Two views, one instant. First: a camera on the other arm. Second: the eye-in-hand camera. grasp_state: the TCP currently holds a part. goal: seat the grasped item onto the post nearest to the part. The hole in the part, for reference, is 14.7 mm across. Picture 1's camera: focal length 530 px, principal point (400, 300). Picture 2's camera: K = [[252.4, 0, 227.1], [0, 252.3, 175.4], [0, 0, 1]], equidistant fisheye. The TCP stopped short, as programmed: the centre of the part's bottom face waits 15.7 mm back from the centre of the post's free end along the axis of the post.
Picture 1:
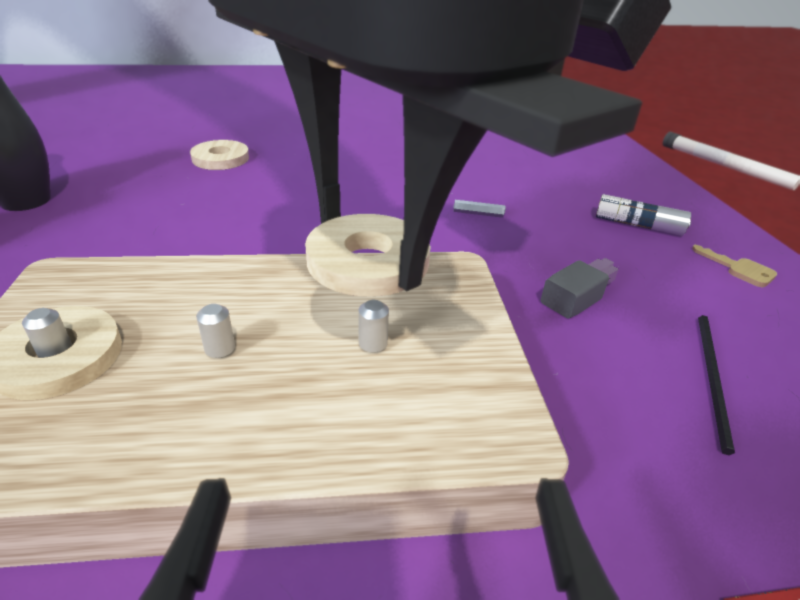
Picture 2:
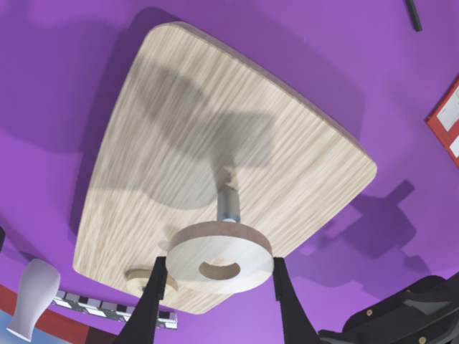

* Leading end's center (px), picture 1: (368, 260)
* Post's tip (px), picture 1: (373, 305)
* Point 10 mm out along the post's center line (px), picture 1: (374, 280)
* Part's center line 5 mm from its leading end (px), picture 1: (368, 247)
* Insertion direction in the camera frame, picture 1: [-0.05, 0.80, 0.60]
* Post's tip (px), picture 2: (228, 223)
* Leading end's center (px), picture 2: (220, 255)
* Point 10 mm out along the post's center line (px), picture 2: (228, 243)
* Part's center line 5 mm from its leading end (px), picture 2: (219, 266)
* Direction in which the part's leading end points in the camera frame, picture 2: [0.00, -0.59, 0.80]
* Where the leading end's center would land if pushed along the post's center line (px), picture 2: (220, 224)
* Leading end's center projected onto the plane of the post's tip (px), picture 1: (367, 300)
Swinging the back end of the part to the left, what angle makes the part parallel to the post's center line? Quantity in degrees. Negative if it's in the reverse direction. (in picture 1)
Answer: 0
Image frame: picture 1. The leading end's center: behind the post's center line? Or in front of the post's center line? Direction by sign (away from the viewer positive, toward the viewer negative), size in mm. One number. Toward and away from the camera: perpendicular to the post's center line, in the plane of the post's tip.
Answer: +2.4
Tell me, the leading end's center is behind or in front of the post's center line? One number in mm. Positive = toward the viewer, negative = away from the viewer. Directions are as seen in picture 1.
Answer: -2.4
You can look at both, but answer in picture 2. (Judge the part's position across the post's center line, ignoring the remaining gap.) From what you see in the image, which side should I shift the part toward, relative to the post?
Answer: The right
